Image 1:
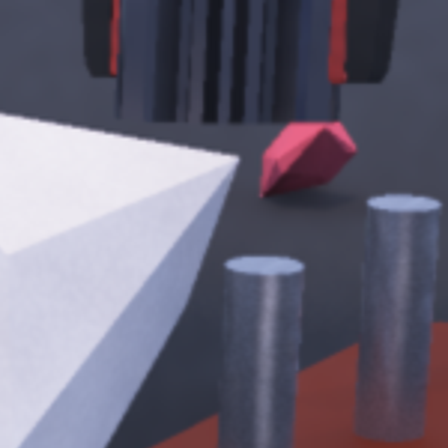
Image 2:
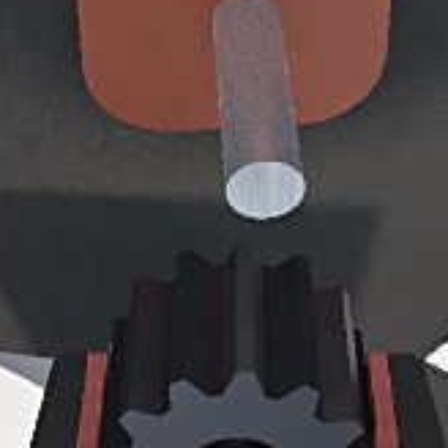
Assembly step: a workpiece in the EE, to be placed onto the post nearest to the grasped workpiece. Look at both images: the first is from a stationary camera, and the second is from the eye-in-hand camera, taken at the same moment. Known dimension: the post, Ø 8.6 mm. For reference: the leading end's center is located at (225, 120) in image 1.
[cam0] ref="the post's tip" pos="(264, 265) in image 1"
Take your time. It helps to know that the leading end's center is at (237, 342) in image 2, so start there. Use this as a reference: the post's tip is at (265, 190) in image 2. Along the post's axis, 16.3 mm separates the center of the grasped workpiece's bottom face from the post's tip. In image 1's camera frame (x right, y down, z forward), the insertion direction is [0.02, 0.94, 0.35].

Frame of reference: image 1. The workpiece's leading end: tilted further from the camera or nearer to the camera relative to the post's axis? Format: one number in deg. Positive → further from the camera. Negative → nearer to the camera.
-9

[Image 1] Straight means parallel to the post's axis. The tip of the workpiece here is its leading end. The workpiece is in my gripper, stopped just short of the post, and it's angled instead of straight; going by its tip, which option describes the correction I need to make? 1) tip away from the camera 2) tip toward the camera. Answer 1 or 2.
1
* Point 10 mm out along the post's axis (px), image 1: (269, 176)
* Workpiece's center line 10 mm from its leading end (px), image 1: (230, 27)
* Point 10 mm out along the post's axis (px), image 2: (273, 266)
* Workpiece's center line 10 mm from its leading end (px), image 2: (236, 427)
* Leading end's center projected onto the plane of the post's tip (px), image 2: (226, 211)
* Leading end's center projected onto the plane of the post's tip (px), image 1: (219, 265)
